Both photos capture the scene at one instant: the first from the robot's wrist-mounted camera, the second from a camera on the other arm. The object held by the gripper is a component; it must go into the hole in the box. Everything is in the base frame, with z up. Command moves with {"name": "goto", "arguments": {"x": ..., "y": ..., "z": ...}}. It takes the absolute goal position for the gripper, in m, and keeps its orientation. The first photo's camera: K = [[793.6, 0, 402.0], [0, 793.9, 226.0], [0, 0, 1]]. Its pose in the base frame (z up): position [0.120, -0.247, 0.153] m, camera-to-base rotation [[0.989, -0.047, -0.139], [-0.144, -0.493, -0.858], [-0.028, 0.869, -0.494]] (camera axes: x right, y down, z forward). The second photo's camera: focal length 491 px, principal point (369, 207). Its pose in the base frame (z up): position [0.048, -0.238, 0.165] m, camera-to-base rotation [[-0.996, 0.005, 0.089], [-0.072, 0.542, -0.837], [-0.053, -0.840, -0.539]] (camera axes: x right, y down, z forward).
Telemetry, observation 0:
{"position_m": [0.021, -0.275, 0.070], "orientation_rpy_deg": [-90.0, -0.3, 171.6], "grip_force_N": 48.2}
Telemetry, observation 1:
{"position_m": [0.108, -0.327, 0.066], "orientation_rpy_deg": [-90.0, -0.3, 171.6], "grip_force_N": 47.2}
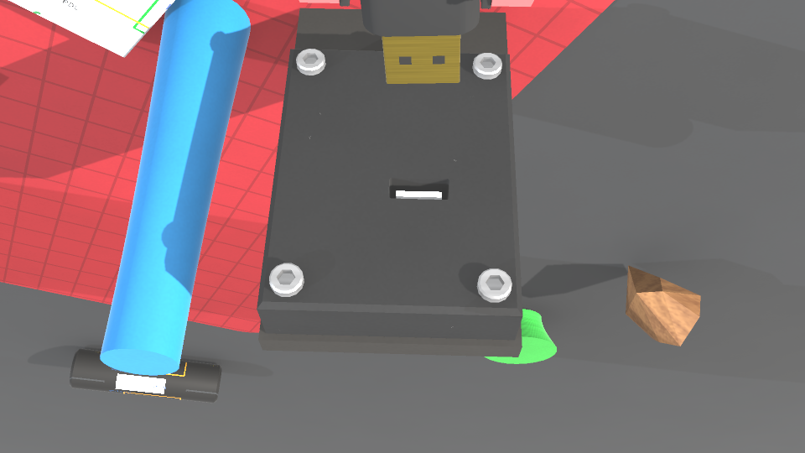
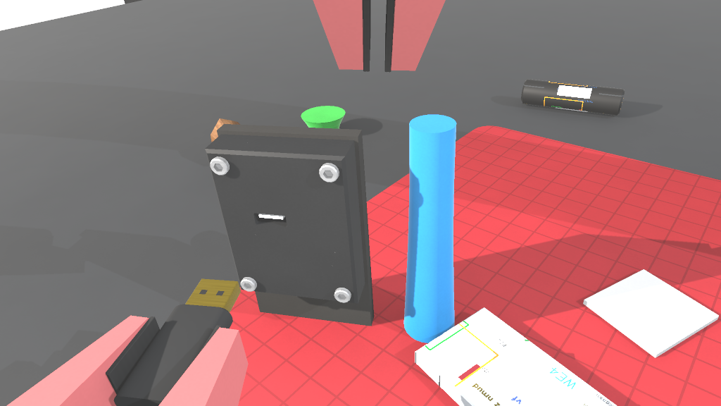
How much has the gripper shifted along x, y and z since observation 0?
[0.087, -0.052, -0.004]
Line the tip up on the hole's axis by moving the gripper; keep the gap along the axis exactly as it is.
{"name": "goto", "arguments": {"x": 0.108, "y": -0.327, "z": 0.064}}
